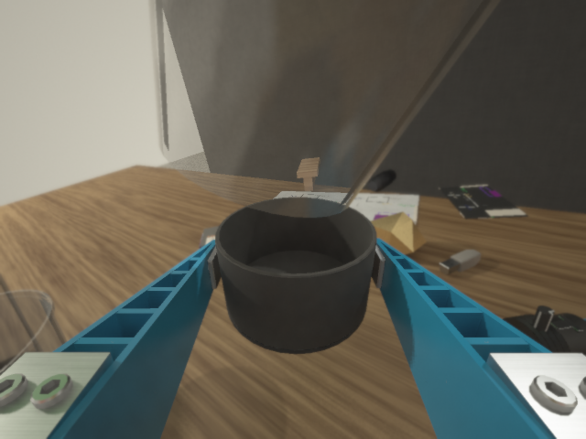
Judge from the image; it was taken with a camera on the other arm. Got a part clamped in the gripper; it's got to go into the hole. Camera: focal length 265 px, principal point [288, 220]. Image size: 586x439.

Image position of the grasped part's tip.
[264, 159]
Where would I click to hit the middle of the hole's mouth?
[295, 226]
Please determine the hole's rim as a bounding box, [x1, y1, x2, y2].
[219, 198, 372, 273]
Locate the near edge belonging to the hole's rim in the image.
[300, 273]
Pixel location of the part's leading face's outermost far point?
[270, 132]
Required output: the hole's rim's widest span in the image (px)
153 px
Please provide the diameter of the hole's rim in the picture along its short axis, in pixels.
75 px
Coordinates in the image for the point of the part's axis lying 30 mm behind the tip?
[305, 27]
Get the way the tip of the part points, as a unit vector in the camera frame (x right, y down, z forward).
[-0.33, 0.79, 0.53]
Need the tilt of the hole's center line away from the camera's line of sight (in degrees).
61 degrees
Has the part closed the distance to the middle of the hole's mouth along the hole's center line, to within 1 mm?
no
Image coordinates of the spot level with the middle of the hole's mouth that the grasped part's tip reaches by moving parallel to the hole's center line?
[271, 266]
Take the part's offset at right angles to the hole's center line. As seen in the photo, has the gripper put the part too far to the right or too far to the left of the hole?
It has put it too far to the left.
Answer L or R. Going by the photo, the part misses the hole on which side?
L
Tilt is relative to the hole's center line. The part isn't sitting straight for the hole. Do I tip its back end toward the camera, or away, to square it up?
Away
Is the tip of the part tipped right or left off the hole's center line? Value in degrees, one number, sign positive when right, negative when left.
-20
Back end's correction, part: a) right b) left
b
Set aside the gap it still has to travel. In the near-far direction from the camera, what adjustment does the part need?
Move it farther from the camera.
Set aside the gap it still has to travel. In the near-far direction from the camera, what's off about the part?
It's too near the camera.
